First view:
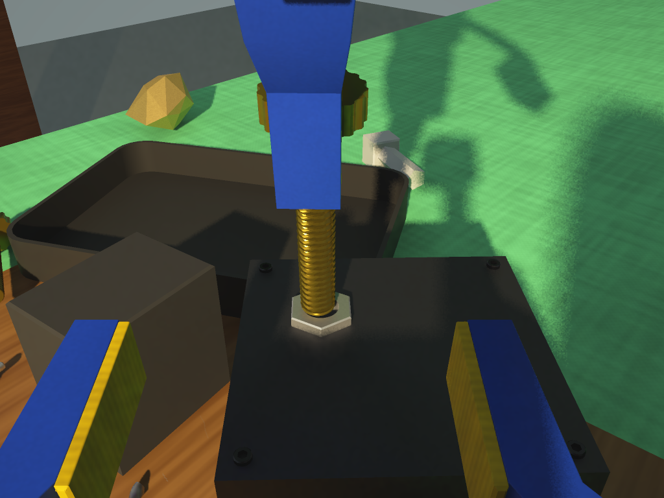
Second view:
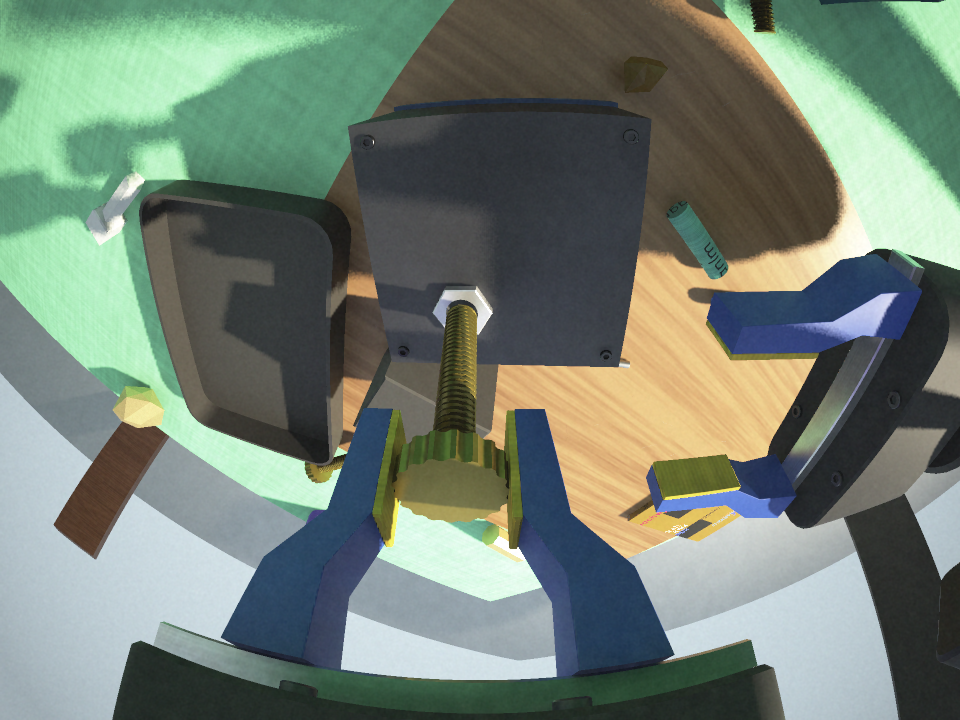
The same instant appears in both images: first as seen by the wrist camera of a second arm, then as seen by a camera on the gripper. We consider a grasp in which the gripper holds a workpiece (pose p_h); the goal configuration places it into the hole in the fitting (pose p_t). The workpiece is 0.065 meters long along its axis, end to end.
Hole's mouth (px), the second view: (461, 313)
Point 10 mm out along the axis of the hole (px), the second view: (457, 331)
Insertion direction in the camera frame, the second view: [0.10, -0.62, 0.78]
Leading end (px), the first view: (318, 304)
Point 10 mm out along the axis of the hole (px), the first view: (320, 278)
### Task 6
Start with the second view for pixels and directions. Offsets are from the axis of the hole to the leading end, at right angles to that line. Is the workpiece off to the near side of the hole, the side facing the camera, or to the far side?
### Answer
far
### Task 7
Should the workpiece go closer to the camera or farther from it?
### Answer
Closer
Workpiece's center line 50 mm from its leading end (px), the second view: (454, 437)
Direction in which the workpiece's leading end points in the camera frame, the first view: [0.00, 0.78, 0.63]
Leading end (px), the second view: (461, 316)
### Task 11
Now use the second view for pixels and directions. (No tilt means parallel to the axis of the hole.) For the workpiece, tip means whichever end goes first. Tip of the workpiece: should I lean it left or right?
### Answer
Right.
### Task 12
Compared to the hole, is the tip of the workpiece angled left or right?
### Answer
Left.
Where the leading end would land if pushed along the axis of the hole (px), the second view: (461, 315)
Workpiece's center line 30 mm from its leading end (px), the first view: (315, 219)
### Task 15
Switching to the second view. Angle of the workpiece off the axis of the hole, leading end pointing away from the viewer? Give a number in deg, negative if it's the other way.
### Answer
1
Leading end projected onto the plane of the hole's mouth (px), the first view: (318, 306)
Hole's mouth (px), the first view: (321, 306)
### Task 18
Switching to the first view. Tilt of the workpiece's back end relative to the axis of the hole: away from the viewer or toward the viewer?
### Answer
Toward
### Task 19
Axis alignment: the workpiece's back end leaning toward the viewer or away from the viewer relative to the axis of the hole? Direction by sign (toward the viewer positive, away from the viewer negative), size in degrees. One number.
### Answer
6
